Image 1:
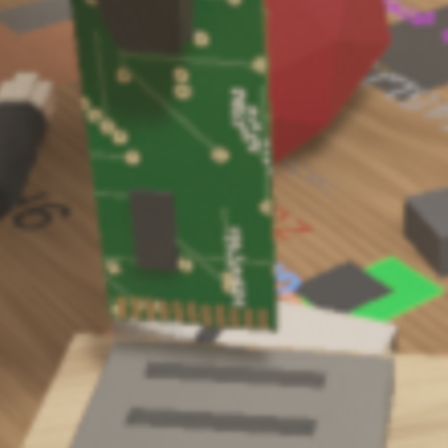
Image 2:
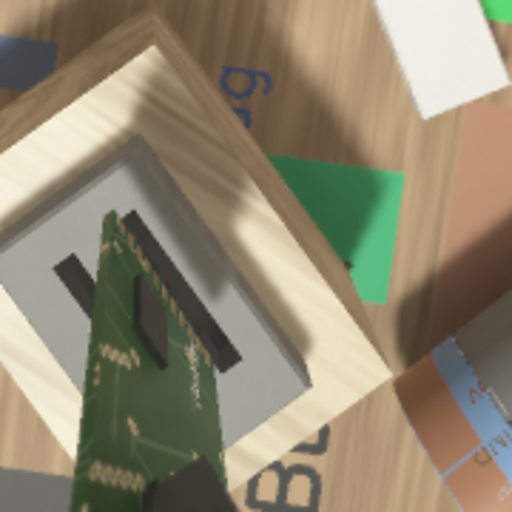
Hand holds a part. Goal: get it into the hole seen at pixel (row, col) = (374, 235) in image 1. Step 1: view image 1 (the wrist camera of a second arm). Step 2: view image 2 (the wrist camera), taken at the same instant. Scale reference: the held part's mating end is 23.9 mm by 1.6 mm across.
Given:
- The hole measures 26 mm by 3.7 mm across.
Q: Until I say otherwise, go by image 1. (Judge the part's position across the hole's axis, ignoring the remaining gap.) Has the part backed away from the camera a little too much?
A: Yes
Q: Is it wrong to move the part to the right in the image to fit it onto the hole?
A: No
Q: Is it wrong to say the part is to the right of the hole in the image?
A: Yes
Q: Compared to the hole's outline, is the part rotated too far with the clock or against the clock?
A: with
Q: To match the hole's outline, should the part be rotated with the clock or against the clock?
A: against
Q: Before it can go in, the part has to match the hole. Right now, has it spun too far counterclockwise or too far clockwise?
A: clockwise
